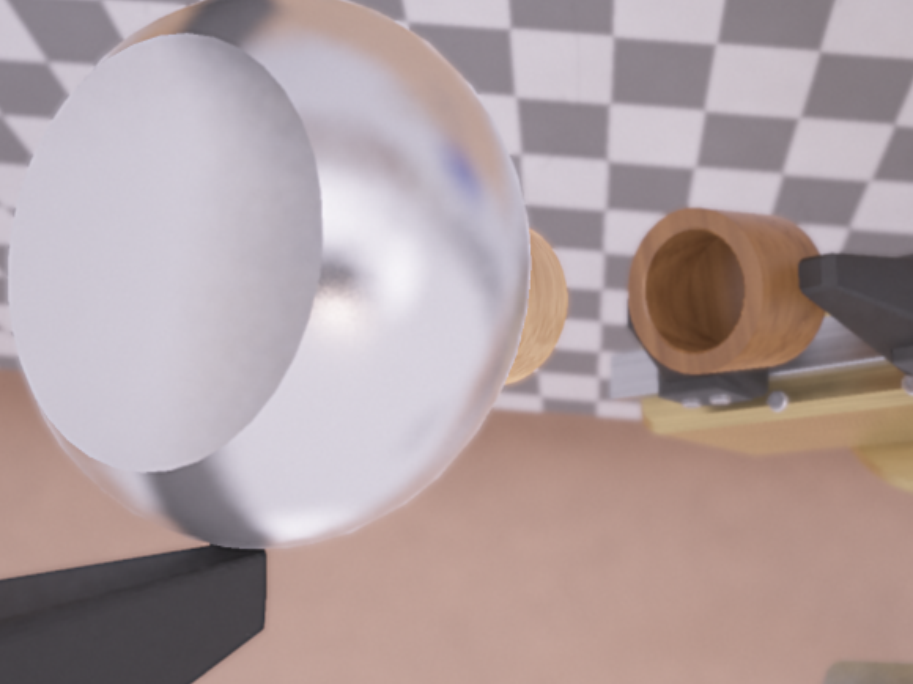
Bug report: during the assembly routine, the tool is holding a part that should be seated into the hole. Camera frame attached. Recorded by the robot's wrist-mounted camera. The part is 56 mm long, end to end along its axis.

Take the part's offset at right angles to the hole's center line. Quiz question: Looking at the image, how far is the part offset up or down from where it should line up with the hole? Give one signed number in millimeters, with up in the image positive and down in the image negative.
-1.7 mm
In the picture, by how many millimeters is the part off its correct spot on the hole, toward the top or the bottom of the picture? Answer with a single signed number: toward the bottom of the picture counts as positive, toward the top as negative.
+1.7 mm
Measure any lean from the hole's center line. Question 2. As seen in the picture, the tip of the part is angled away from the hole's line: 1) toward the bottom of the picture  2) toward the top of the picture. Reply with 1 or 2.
1
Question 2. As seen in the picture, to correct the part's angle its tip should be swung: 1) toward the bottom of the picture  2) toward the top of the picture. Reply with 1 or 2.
2
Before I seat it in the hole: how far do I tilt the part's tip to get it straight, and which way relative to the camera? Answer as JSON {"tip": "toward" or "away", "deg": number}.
{"tip": "toward", "deg": 16}
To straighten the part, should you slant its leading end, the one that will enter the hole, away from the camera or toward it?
toward
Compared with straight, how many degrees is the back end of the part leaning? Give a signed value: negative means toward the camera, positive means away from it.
-16°
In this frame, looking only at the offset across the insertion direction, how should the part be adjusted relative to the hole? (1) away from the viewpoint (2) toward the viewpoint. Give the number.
1
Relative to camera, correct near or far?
Far
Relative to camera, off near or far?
Near
